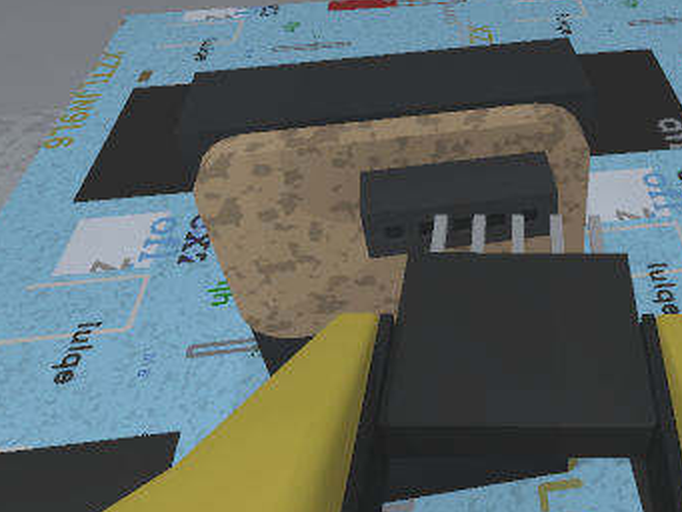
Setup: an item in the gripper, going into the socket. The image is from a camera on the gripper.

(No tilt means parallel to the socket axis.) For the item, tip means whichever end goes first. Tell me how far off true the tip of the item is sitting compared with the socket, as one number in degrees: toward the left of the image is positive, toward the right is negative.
-9°
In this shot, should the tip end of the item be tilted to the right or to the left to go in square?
It should be tilted to the left.
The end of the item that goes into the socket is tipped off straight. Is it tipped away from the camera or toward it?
away
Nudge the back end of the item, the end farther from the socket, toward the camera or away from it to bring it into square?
Away from it
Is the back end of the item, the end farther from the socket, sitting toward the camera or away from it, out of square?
Toward the camera
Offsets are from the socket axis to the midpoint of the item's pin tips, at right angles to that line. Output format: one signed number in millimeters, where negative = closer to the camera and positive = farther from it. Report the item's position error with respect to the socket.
-8.7
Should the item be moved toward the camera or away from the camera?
away from the camera
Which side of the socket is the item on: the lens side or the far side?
the lens side
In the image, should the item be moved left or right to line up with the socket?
Left
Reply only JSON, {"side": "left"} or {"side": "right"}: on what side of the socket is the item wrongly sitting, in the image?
{"side": "right"}
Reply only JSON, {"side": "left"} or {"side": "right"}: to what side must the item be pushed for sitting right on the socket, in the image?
{"side": "left"}
